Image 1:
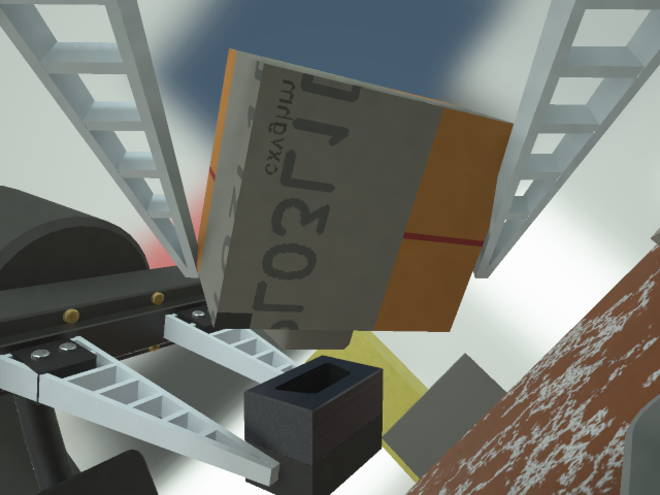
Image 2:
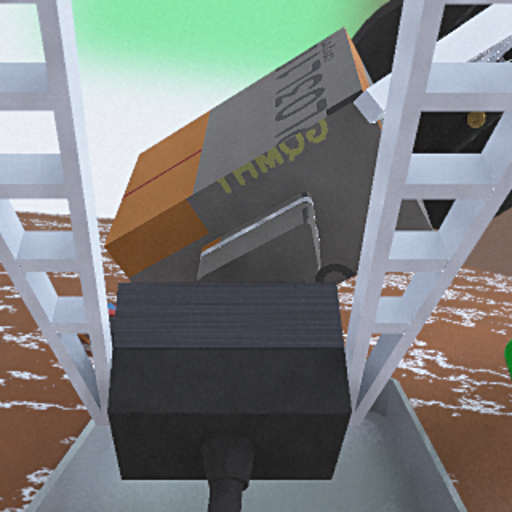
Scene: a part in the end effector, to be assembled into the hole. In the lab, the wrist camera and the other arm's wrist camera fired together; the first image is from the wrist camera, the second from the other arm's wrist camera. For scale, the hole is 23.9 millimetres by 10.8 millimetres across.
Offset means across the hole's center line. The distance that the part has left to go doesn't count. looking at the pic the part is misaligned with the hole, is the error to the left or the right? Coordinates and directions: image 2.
to the right
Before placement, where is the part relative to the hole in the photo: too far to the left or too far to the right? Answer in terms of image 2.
It's too far to the right.
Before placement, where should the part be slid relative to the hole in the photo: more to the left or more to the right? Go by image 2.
It should be slid more to the left.
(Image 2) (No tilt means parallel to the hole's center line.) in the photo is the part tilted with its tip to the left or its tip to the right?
left
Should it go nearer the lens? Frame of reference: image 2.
Yes
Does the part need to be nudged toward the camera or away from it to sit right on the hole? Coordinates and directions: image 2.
Toward it
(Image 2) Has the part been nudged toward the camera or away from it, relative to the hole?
Away from it
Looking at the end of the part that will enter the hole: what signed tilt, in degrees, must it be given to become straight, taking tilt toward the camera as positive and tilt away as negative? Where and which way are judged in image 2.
-19.7°
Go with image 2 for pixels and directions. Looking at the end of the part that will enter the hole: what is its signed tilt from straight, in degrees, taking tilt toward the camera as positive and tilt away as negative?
19.7°
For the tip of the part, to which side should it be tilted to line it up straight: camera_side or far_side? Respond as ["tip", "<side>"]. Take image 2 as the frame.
["tip", "far_side"]
